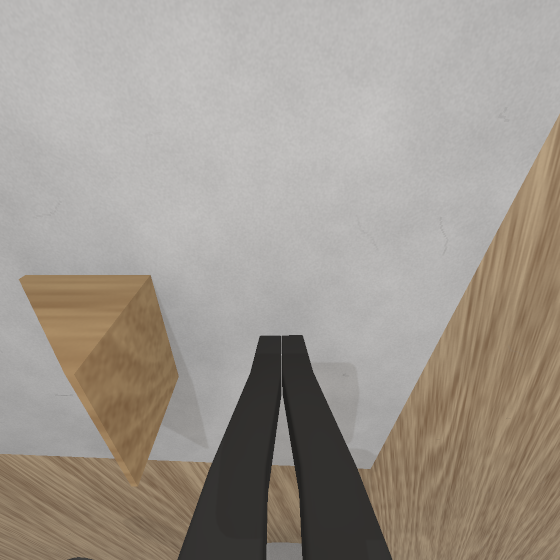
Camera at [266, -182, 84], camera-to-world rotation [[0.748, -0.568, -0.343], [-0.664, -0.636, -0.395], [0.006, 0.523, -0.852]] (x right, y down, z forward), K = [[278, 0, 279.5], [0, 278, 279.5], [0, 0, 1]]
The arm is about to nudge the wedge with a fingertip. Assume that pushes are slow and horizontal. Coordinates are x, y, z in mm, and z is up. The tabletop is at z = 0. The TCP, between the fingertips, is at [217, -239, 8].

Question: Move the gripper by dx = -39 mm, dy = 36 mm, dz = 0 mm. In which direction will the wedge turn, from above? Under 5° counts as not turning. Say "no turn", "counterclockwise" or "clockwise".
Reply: no turn

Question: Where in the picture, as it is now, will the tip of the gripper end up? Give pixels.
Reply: [138, 346]
